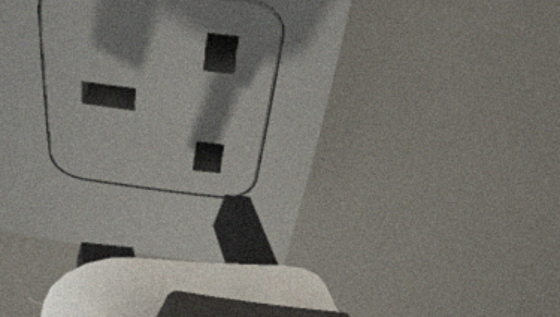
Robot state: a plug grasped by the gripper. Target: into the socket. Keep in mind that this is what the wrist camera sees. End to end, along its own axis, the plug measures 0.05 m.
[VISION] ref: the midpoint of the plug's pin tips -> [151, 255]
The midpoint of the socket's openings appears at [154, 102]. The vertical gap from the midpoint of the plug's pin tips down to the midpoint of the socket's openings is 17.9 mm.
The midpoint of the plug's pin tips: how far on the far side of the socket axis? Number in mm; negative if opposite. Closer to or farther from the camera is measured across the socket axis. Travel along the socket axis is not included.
16
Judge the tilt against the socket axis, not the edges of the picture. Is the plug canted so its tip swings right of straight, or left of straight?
Left
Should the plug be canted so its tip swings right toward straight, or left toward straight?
Right
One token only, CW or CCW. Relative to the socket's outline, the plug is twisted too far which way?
CW
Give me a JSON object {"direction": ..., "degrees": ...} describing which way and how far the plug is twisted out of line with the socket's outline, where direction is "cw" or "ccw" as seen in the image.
{"direction": "cw", "degrees": 12.6}
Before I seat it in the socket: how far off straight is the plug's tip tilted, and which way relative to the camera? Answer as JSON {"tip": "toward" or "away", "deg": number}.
{"tip": "away", "deg": 10.6}
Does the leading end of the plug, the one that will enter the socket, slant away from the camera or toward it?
away
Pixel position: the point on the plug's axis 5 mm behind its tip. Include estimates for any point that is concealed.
[156, 278]
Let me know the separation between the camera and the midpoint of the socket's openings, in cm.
10.7 cm
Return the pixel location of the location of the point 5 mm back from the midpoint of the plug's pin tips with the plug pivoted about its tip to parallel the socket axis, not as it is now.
[147, 281]
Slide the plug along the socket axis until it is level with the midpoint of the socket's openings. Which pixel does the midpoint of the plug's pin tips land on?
[166, 174]
